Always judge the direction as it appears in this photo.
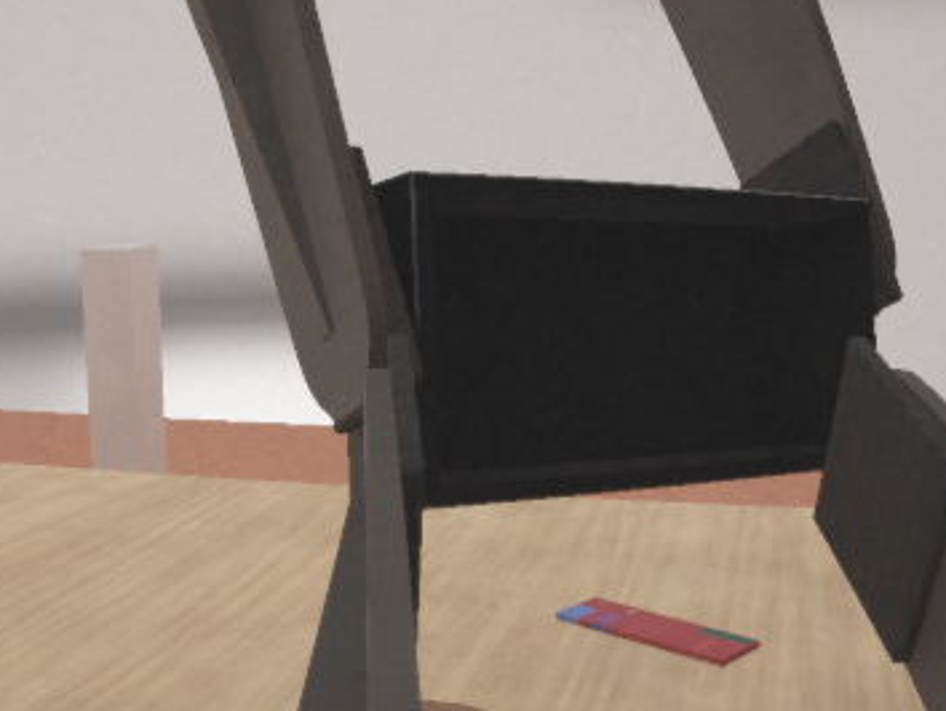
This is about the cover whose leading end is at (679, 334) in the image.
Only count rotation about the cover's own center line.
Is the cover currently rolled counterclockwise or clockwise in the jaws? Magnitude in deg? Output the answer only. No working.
Clockwise, 6.4 degrees
